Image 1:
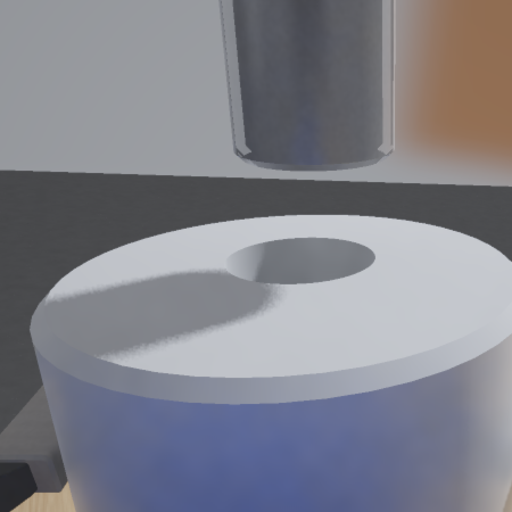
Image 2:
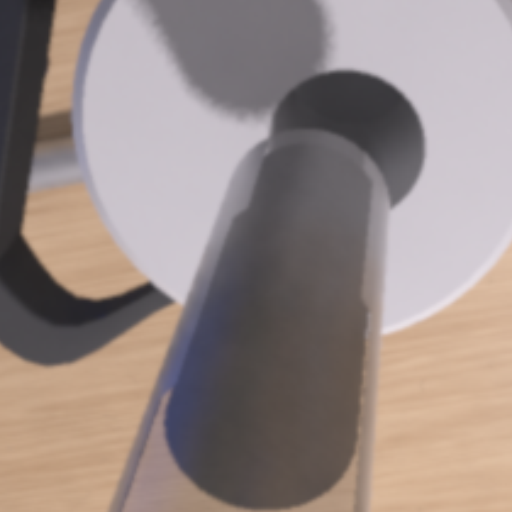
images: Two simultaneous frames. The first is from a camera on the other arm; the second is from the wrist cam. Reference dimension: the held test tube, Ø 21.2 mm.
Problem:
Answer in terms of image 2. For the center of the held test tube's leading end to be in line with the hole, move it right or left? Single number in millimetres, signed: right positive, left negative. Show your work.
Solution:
Tip at [308, 204], hole at [346, 147]
Gap along the axis ≈ 15.6 mm
Pushed straight in, it lands at [313, 164]
Its miss has a component of 31.2 px left
Scale that way ≈ 7.15 px/mm
Offset = 31.2 / 7.15 = 4.4 mm
=> 4.4

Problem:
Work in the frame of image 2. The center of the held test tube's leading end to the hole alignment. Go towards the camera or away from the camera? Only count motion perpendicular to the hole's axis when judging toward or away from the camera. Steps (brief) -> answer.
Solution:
Image 2: tip at [308, 204], hole at [346, 147]
Image 1: tip at [315, 156], hole at [301, 258]
Let g be the gap along the axis, d the offset away from image 2's camera, and s the offset to the right in image 2
s ≈ -4.4 mm
In image 2 it looks 7.6 mm out along the axis: 0.32 g + 0.95 d + 0.03 s = 7.6
In image 1 it looks 13.5 mm out along the axis: 0.95 g - 0.01 d + 0.31 s = 13.5
Solving: g = 15.7 mm, d = 2.9 mm
=> towards

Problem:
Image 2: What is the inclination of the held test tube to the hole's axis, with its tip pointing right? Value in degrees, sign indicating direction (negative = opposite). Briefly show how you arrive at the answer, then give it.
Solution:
Tip at [308, 204]
50 mm back along its center line: [269, 391]
If it were straight, that would be at [286, 389]
The difference has a component of 17.3 px left
At about 10.3 px/mm, that's 17.3 / 10.3 = 1.7 mm
Its back end leans asin(1.7 / 50) = 2° that way, so its tip points right
=> 2
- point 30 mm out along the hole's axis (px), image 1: [286, 40]
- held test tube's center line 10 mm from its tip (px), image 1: [311, 76]
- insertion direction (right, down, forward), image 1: [0.01, 0.92, 0.38]
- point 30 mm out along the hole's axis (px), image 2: [341, 228]
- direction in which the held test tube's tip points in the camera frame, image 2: [0.01, -0.47, 0.88]
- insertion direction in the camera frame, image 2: [-0.03, -0.47, 0.88]
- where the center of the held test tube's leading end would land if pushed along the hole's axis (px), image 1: [321, 266]
